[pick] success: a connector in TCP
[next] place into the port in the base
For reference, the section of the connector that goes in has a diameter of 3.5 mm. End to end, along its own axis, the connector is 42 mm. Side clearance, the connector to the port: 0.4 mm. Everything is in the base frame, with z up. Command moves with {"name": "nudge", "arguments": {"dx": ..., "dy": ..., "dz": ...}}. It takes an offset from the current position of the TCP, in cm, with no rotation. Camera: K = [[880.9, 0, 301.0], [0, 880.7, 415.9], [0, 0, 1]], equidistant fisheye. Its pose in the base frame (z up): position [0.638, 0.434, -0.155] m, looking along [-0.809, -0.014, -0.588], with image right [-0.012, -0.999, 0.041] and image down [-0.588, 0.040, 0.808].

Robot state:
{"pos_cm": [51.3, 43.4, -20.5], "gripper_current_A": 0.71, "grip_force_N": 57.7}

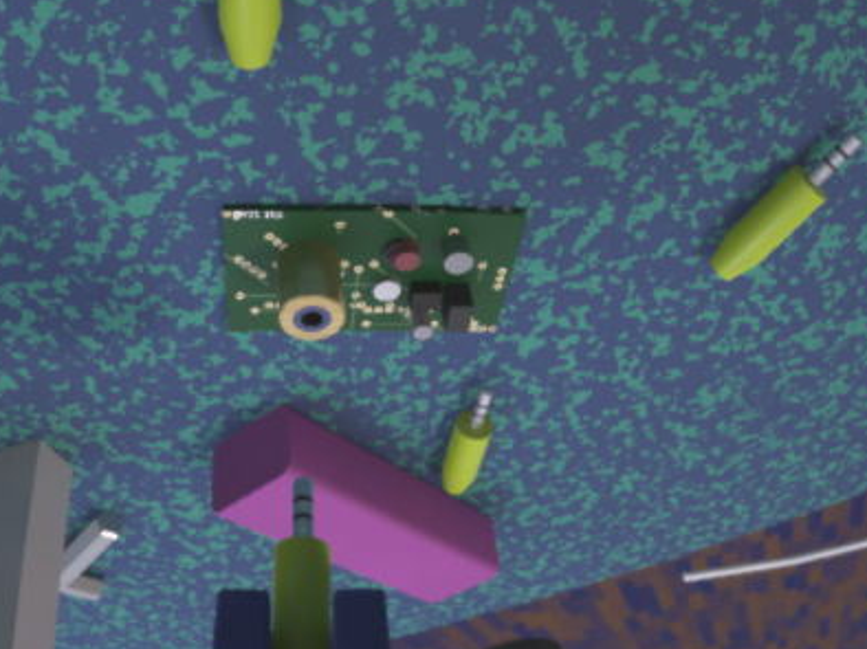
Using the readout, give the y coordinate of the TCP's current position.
43.4 cm
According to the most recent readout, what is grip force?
57.7 N
